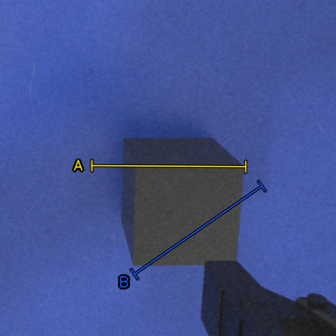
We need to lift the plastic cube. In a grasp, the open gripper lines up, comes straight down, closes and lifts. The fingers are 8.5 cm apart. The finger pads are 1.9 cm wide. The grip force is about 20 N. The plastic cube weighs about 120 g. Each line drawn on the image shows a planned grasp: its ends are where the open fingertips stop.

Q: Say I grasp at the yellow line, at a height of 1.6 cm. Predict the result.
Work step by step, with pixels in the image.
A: Open fingertips: (91, 165) and (245, 166)
Way in: clear.
The fingers overlap it by 3.6 cm from their tips.
Width at the pads: 5.1 cm
Once gripped, the pads press on it head-on.
Weight: about 120 g
Center of mass: (175, 197), 1.4 cm horizontally from the middle of where it's gripped
The pads can hold that.
Answer: It's held firmly, and lifts cleanly.
